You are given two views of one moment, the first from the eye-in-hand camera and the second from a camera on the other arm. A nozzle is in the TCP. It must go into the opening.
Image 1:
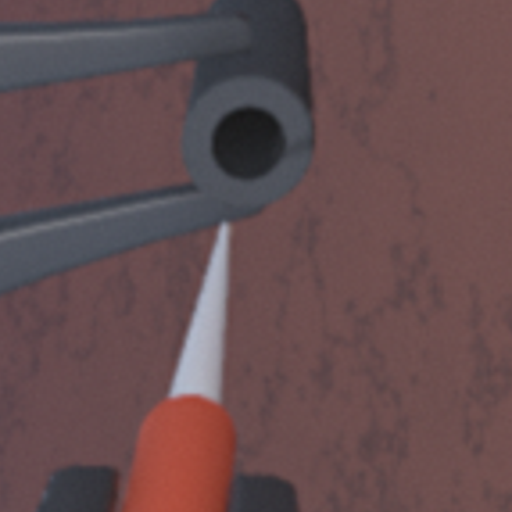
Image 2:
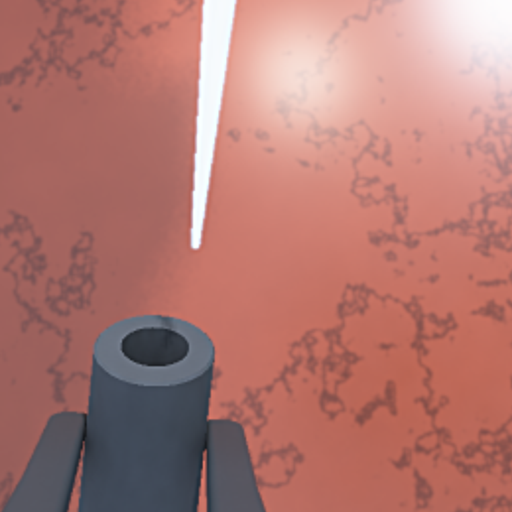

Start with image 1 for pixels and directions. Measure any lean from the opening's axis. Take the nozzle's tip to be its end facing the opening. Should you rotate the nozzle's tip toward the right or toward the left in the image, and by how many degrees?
Toward the left, 2°

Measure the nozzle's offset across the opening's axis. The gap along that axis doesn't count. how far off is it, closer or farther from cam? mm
farther, 4.5 mm

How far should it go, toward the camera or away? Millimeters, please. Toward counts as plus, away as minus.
+4.5 mm

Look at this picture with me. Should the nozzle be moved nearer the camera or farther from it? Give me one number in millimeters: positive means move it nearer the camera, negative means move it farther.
+4.5 mm

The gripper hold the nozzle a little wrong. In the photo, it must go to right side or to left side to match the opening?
Right side

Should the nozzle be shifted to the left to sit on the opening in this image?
No
